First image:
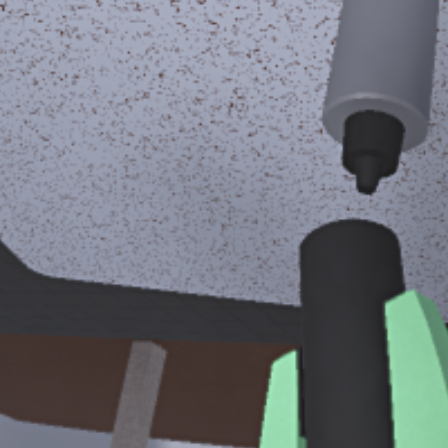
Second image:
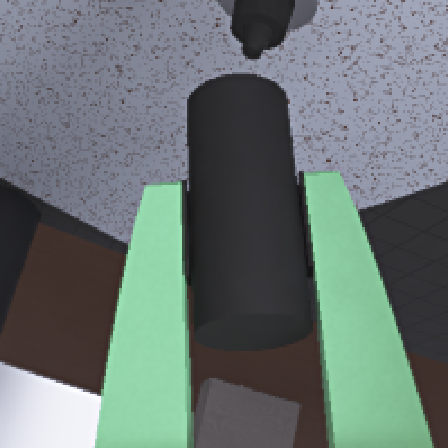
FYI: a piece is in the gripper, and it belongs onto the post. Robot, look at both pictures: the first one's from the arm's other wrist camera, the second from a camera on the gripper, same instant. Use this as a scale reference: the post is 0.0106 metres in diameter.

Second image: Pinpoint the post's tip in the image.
(251, 53)
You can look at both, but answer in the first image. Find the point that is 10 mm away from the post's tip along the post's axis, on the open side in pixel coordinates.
(358, 244)
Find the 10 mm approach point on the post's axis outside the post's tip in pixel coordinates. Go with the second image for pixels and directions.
(239, 102)
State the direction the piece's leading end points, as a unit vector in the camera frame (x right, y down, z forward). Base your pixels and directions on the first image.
[-0.05, -0.84, 0.54]
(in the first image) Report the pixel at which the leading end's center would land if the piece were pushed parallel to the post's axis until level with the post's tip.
(358, 184)
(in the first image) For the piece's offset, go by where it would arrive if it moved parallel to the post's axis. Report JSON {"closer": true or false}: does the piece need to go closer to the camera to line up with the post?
{"closer": false}
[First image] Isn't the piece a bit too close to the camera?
Yes
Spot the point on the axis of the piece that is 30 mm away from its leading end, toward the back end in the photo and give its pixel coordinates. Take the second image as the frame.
(249, 283)
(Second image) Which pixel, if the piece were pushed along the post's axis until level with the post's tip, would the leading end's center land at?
(251, 46)
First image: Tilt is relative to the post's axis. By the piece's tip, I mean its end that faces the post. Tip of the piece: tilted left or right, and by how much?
Left by 10°
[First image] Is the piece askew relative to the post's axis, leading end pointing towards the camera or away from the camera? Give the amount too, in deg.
away, 12°
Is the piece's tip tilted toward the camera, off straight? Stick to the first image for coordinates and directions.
No.
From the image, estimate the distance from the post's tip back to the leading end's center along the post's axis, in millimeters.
11.6 mm
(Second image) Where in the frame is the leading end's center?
(237, 103)
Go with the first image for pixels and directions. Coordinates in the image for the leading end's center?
(349, 248)
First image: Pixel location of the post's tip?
(366, 189)
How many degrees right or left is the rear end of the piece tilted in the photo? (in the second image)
15° right.
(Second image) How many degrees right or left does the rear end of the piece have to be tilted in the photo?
15° left.
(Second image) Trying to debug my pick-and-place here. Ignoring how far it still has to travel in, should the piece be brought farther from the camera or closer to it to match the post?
Farther
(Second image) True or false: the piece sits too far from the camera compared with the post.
False
